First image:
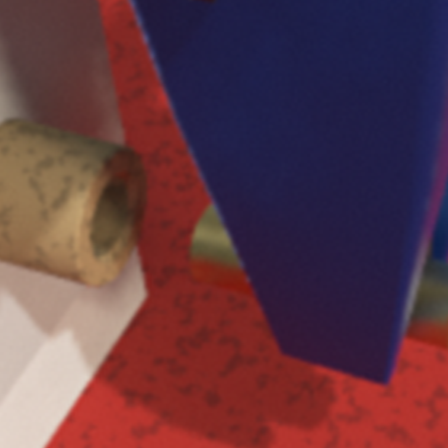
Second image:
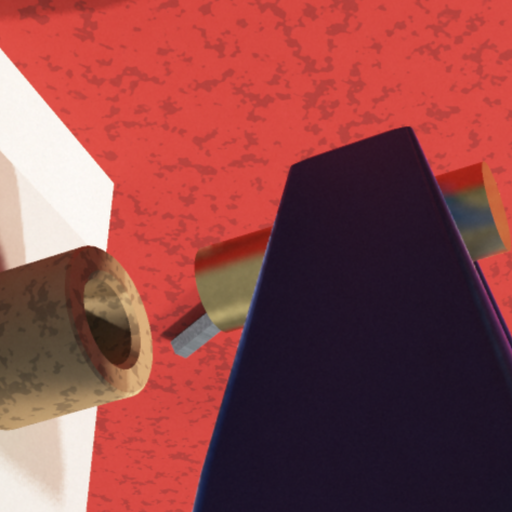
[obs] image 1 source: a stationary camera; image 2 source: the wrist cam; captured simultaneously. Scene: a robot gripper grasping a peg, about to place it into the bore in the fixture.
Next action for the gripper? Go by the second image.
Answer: It's lined up and straight, so guide it straight in.
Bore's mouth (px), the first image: (114, 217)
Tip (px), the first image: (208, 242)
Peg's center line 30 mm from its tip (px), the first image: (409, 295)
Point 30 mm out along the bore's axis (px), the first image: (309, 269)
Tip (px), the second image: (215, 289)
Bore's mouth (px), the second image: (113, 319)
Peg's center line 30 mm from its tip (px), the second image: (437, 223)
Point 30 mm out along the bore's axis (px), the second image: (326, 256)
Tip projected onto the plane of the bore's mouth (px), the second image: (113, 320)
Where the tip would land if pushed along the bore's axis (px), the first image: (114, 217)
